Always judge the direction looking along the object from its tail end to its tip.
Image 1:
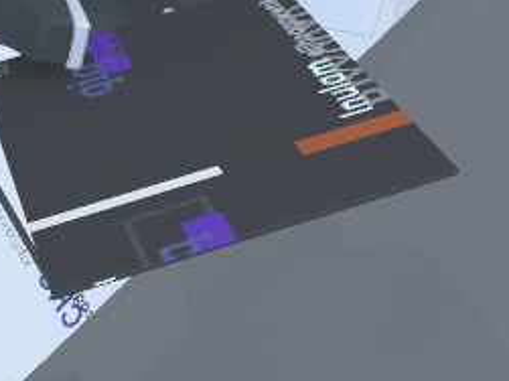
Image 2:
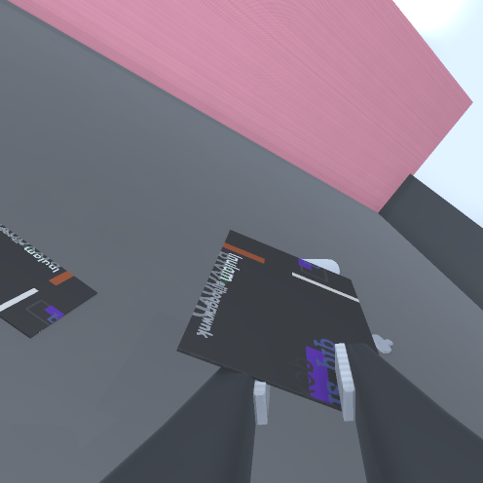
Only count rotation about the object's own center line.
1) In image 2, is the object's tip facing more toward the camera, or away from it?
Away
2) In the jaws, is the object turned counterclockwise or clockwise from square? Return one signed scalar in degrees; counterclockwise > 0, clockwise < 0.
-27
